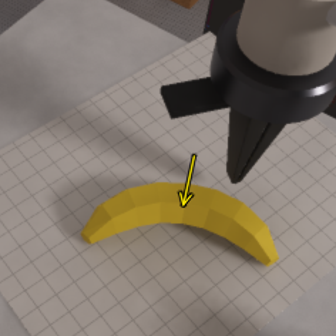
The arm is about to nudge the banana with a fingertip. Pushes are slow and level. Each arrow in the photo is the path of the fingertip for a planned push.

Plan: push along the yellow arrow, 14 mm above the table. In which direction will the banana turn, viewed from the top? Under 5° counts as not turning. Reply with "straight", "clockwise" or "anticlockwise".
straight
